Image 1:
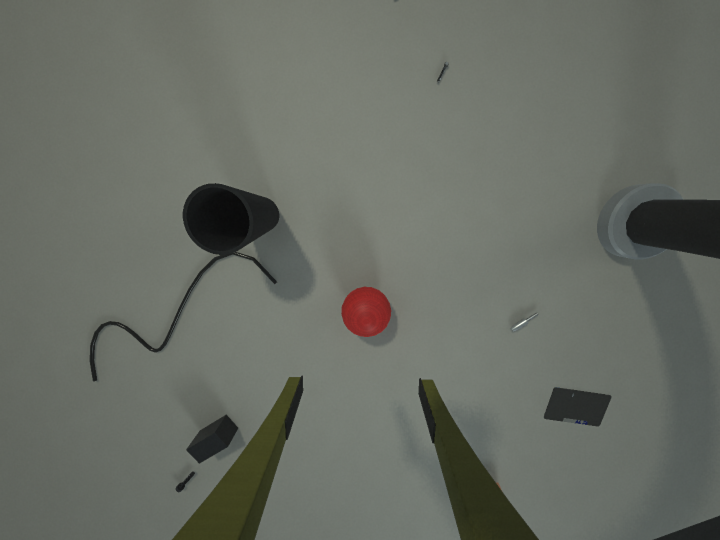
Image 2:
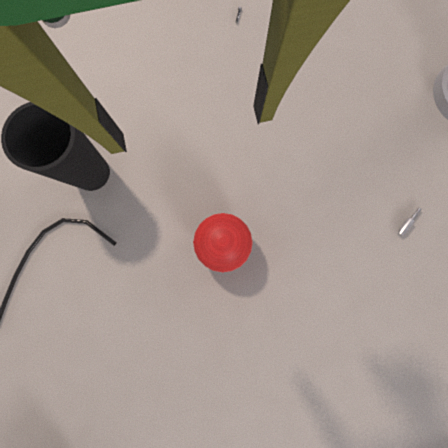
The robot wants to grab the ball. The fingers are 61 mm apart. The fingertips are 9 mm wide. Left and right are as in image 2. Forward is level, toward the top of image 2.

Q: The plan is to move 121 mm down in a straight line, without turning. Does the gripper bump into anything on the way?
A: No
